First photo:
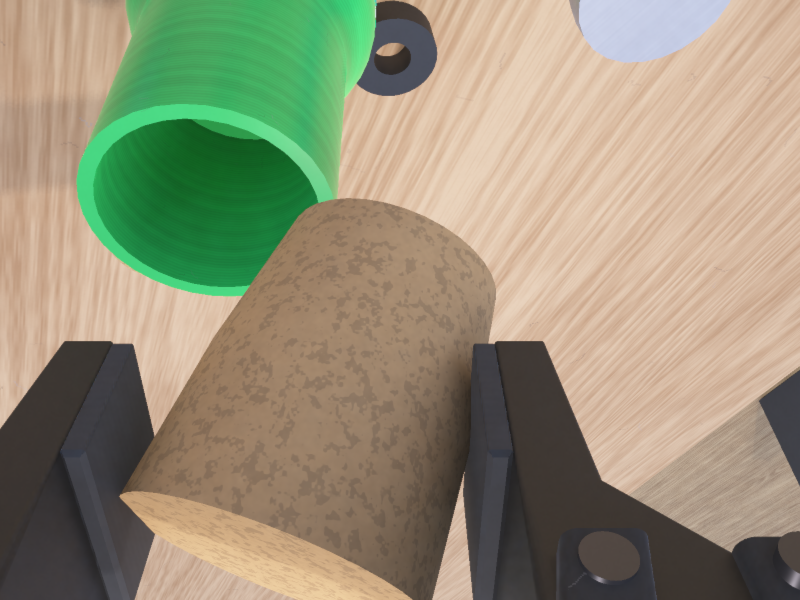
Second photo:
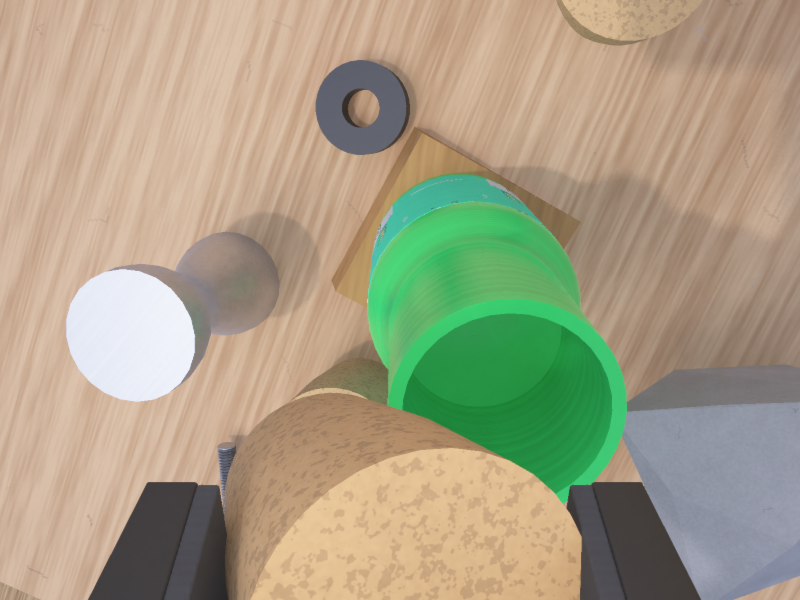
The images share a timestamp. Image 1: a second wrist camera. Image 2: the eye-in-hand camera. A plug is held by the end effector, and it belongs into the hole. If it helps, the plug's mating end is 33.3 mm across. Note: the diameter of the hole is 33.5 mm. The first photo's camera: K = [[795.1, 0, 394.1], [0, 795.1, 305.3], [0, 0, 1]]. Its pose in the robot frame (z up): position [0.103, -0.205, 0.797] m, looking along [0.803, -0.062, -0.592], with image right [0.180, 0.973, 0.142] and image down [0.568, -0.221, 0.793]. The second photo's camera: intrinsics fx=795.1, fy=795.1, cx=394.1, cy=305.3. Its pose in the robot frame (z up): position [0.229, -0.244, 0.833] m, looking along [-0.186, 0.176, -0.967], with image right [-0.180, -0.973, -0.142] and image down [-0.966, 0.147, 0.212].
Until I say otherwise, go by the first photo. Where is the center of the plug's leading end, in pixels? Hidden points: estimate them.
(391, 271)
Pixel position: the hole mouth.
(208, 211)
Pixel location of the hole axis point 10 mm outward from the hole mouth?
(198, 259)
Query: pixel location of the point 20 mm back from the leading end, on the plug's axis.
(337, 402)
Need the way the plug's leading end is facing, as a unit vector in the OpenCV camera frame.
[0.32, -0.81, 0.49]
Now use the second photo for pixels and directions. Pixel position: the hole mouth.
(507, 413)
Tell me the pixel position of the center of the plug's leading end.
(326, 491)
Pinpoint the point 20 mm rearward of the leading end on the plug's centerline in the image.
(367, 547)
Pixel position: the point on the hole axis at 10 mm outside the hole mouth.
(516, 442)
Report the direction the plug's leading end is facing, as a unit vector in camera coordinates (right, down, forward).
[-0.32, -0.11, 0.94]
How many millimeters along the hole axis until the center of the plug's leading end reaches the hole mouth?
16.5 mm
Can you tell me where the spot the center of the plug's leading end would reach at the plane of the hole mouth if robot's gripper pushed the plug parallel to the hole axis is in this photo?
(334, 438)
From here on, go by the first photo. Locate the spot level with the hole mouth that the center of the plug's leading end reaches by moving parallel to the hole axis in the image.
(392, 189)
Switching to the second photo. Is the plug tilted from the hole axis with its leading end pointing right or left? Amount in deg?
20° left
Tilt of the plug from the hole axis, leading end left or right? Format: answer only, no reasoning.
left
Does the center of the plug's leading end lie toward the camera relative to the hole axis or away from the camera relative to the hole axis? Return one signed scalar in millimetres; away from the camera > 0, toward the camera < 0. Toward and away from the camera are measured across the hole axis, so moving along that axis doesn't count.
2.4
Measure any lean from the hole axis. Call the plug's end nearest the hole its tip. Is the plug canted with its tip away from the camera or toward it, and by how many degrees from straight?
Tip away from the camera, 9°
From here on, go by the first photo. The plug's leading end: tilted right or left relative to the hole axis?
right
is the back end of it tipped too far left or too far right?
left
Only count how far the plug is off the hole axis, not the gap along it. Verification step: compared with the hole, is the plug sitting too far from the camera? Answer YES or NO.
NO
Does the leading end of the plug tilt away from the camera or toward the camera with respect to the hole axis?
toward
